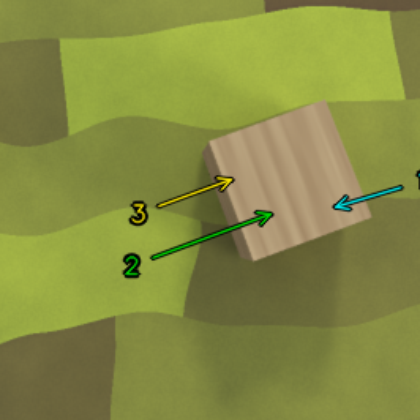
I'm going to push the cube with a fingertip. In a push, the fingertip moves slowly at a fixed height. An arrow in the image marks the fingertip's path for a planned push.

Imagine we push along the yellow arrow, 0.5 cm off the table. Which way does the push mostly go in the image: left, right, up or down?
right

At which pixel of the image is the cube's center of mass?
(280, 182)

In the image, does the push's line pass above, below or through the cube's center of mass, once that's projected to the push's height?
Above it

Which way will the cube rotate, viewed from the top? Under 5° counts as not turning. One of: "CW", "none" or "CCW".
CW
